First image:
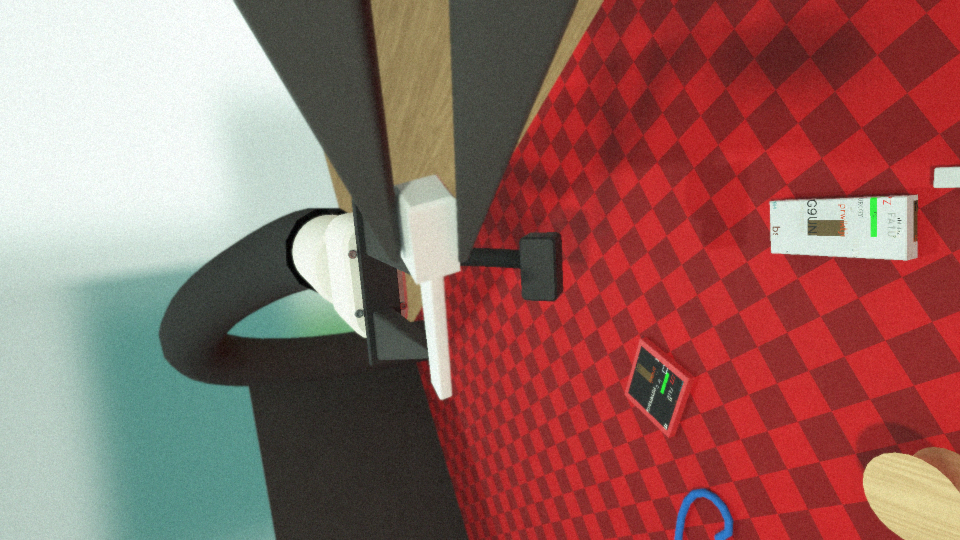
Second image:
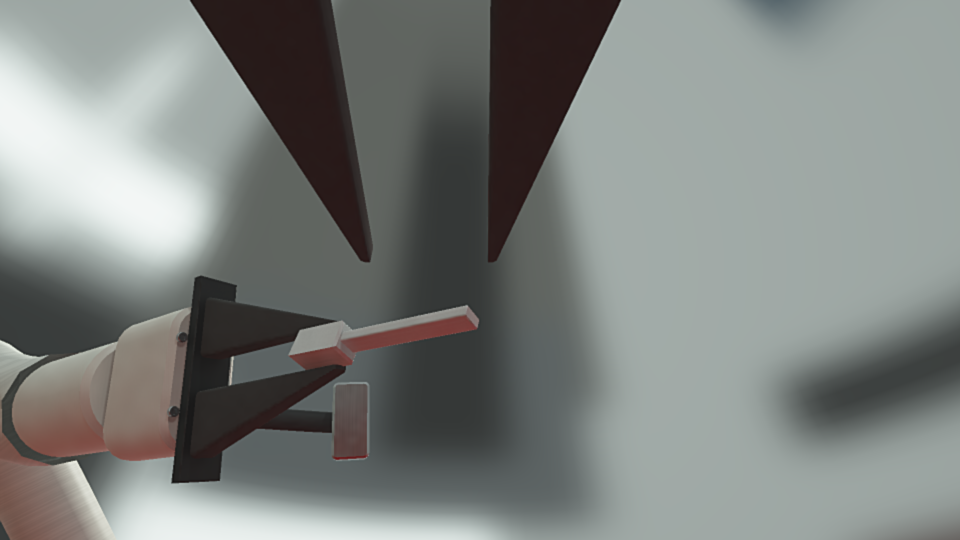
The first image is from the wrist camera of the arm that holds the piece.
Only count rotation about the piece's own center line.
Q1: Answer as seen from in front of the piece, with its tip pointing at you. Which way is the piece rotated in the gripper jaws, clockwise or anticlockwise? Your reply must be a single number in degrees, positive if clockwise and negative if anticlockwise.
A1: 25
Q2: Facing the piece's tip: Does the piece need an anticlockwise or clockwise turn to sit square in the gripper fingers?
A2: Anticlockwise
